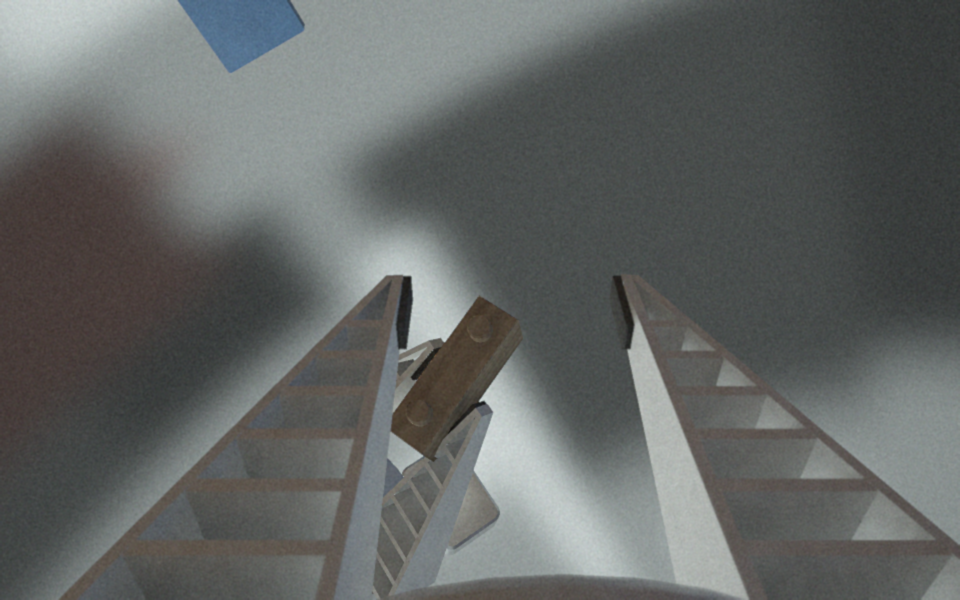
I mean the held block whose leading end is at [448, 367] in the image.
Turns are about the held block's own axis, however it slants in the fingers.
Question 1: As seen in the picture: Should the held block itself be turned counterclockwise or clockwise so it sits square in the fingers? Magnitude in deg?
20 deg clockwise

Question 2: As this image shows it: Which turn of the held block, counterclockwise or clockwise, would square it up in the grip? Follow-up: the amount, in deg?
20 deg clockwise

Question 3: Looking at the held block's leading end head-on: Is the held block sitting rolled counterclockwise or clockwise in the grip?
counterclockwise
